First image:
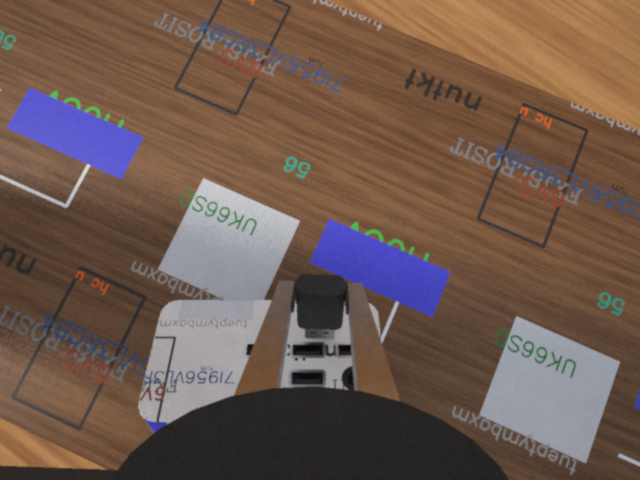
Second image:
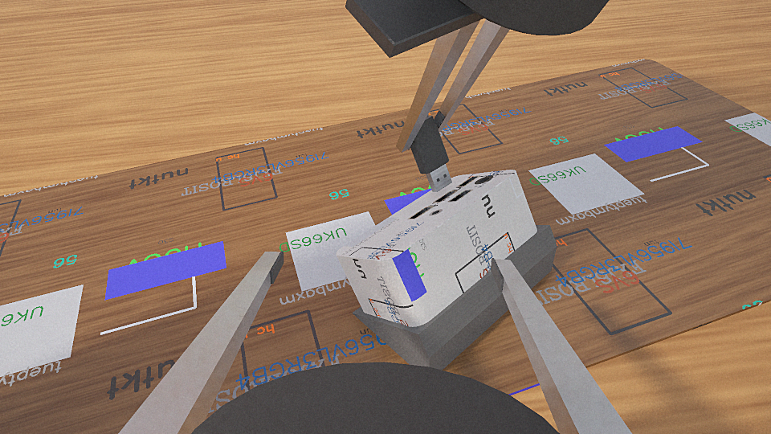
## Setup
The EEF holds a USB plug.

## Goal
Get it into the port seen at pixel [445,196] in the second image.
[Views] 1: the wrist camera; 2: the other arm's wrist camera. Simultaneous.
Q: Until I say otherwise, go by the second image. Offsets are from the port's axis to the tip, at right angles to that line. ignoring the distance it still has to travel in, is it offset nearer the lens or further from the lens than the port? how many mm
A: further from the lens, 7.3 mm
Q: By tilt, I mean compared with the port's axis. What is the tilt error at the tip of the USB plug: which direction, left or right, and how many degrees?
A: Left, 2°
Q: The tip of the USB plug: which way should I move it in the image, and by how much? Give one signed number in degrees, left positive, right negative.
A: -2°
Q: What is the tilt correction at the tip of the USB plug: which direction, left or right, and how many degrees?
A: Right, 2°
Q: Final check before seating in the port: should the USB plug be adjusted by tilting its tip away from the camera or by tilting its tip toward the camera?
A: It should be adjusted by tilting its tip 2° toward the camera.
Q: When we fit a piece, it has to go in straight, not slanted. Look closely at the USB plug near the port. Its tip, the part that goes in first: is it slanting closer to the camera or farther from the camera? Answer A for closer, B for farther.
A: B
